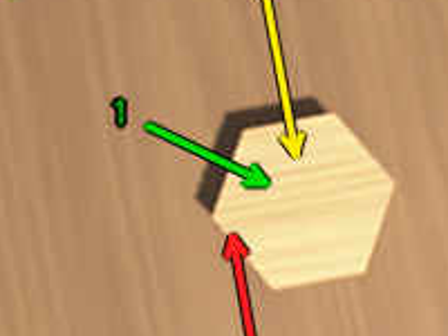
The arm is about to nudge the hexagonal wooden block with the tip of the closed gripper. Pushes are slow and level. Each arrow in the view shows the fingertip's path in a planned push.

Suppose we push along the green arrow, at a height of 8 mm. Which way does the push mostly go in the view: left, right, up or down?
right

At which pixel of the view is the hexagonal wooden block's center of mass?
(304, 203)

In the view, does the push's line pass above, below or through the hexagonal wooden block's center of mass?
Through it

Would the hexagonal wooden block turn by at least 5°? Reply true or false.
false
